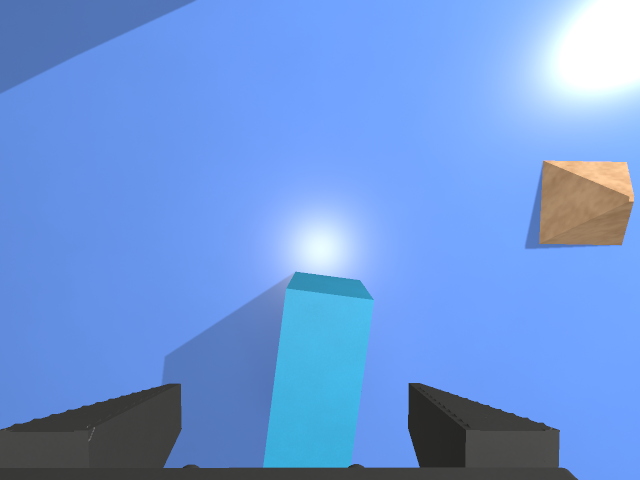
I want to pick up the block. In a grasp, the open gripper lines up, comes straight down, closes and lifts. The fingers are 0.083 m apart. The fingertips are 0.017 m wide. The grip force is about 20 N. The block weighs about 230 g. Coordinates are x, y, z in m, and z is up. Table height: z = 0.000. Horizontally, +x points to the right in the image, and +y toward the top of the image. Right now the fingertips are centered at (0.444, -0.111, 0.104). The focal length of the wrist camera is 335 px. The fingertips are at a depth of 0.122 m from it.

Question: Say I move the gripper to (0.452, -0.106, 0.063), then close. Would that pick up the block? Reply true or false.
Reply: false

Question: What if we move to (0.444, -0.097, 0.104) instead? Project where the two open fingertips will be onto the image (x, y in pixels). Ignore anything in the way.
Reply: (180, 368) and (408, 367)

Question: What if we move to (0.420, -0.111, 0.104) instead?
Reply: (114, 406) and (341, 405)

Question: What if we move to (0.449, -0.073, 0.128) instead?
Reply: (158, 325) and (448, 324)

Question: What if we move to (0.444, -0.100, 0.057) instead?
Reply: (219, 336) and (384, 335)

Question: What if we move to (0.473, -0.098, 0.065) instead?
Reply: (275, 336) and (448, 336)

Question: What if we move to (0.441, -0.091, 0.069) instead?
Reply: (206, 324) and (383, 324)

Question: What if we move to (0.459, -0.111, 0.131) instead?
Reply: (192, 457) and (484, 457)
